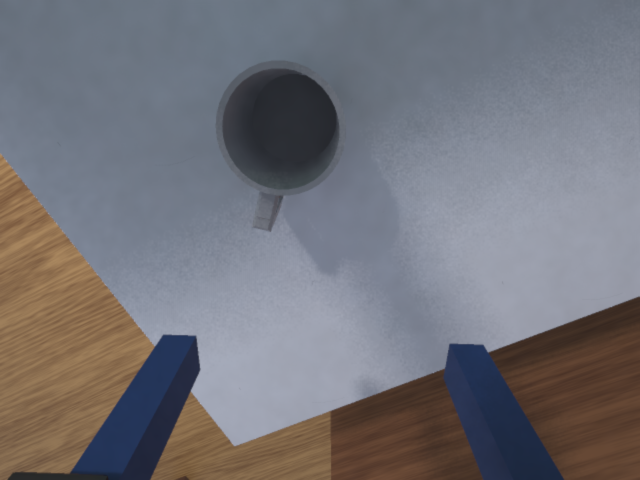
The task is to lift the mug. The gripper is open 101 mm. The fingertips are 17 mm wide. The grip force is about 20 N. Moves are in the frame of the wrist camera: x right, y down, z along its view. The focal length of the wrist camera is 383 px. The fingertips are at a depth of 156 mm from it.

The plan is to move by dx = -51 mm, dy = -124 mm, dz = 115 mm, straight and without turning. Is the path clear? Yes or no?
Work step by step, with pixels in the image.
Path of the gripper's tip: [321, 356] to [248, 132]
Height above the table: 169 mm to 17 mm
After 141 mm, a finger hits the mug at [336, 149].
Answer: No
